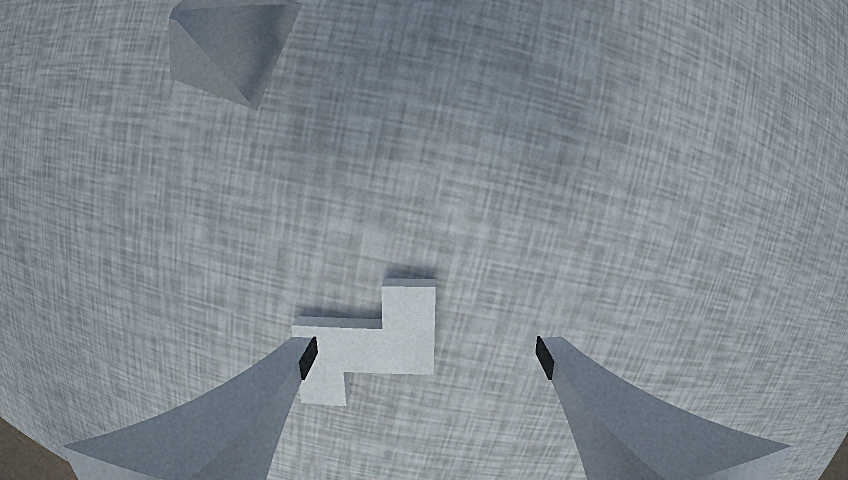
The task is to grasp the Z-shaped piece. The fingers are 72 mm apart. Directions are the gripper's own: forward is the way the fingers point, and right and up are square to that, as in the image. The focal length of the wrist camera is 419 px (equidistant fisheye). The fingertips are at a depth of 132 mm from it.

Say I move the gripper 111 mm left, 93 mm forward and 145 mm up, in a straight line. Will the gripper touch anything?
Yes.

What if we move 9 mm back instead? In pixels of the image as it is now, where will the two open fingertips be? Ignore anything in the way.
[310, 357] and [542, 357]

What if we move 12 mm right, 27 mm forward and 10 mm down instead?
[365, 336] and [547, 334]

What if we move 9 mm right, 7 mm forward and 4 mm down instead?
[348, 347] and [554, 345]
